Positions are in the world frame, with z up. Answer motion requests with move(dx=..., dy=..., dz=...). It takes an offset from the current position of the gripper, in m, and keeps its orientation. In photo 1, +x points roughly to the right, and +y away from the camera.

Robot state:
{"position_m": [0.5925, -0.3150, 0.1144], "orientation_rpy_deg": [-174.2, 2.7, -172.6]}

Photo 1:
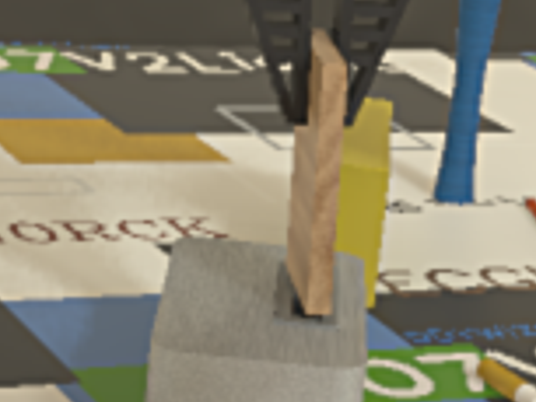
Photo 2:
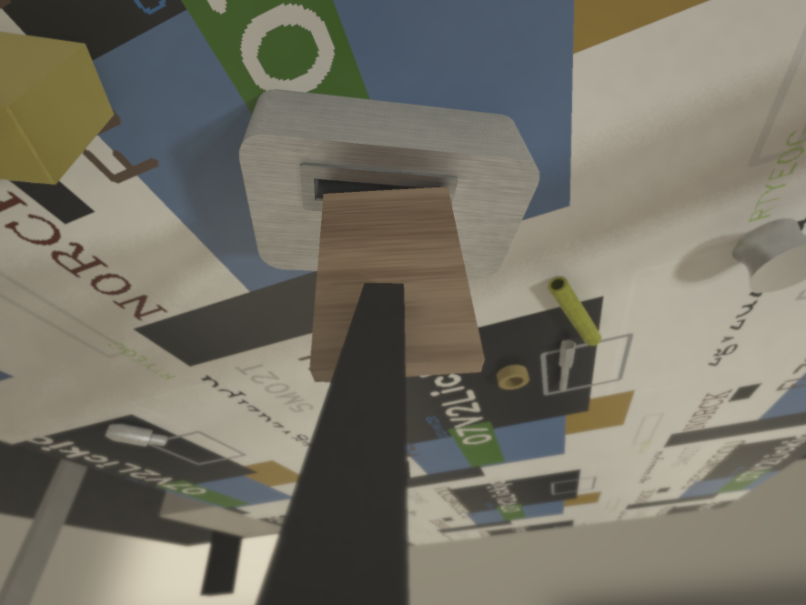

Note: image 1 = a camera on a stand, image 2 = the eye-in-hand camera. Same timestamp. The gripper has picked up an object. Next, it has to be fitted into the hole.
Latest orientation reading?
[-174.2, 2.7, -172.6]
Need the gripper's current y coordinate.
-0.3150
